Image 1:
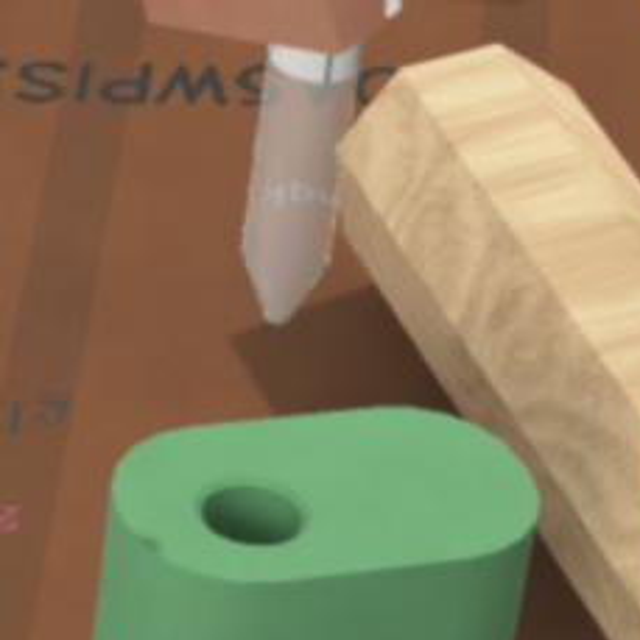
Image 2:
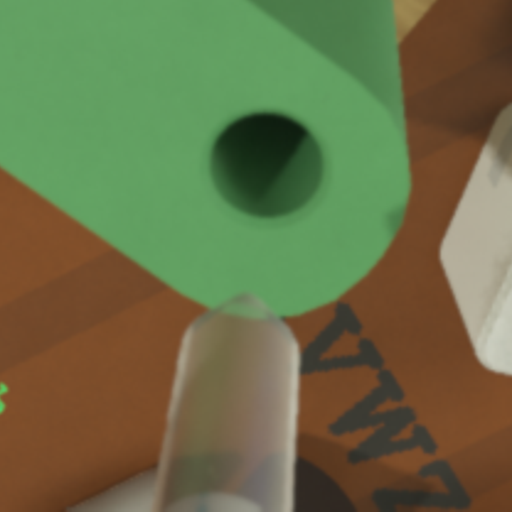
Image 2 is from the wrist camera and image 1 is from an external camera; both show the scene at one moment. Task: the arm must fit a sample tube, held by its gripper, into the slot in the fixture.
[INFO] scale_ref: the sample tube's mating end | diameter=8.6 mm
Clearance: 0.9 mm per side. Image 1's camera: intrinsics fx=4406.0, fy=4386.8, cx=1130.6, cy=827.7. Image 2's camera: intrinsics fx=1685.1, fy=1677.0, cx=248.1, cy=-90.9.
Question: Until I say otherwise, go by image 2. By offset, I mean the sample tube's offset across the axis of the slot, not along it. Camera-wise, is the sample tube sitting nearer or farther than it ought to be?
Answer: farther

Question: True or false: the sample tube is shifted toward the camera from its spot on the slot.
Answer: False
